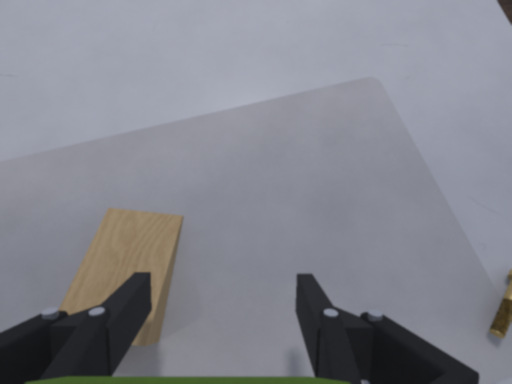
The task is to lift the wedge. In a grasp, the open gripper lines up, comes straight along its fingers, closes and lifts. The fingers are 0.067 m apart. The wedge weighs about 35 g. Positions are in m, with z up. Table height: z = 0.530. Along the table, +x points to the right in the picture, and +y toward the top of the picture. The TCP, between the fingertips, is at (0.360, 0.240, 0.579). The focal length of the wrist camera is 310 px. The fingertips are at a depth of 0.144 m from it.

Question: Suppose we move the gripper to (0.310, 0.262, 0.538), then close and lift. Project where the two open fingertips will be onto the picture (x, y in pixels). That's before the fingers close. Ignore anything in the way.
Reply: (91, 257) and (202, 258)

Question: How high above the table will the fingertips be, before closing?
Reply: 0.008 m

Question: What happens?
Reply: A finger hits the wedge on the way in.

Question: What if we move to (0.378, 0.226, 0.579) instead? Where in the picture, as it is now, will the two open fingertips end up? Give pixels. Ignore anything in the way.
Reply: (187, 325) and (336, 326)

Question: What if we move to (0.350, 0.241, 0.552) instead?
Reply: (146, 292) and (269, 293)

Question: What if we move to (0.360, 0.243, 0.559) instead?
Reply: (162, 288) and (289, 289)

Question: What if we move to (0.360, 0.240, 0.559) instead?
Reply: (162, 294) and (290, 295)

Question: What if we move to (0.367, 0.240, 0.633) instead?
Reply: (125, 279) and (345, 281)

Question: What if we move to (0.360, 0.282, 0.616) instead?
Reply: (139, 175) and (304, 178)

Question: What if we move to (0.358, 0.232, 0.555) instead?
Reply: (158, 310) and (286, 311)

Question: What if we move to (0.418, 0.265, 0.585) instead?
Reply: (275, 236) and (413, 238)
